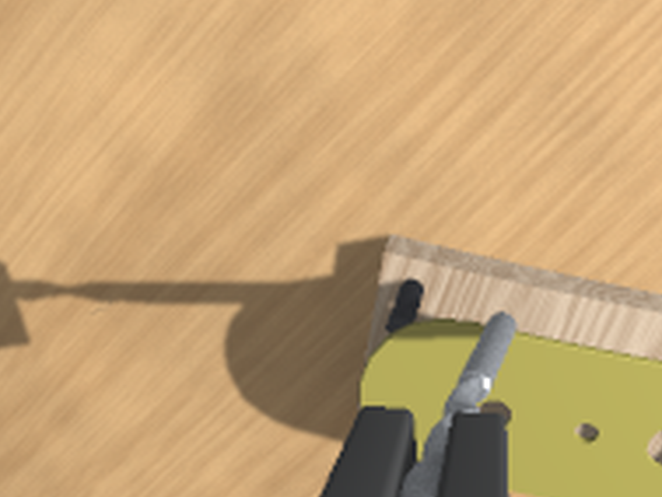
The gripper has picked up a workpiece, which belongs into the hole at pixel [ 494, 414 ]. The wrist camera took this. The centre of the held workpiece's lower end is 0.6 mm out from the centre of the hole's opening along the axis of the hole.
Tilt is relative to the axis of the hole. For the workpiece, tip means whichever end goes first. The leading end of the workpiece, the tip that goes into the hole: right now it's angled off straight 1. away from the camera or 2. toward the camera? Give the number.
1
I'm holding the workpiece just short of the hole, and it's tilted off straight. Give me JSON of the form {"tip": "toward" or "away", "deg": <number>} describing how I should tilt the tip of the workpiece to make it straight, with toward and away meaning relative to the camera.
{"tip": "toward", "deg": 12}
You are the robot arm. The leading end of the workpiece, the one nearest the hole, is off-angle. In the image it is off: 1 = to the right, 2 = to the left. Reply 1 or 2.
1
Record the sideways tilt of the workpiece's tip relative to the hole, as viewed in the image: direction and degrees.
Right, 6°
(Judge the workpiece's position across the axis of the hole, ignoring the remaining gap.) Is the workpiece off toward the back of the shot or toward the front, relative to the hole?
Toward the front
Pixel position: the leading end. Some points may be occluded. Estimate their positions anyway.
[502, 324]
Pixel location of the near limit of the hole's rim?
[496, 400]
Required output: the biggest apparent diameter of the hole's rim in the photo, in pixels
35
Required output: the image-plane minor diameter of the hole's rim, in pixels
27
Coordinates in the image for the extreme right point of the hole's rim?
[511, 417]
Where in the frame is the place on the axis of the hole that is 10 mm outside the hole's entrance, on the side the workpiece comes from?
[489, 445]
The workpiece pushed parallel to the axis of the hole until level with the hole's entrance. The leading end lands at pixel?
[503, 322]
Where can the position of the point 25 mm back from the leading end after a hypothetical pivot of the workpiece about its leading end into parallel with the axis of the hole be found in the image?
[490, 402]
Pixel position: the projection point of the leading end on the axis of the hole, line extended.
[494, 416]
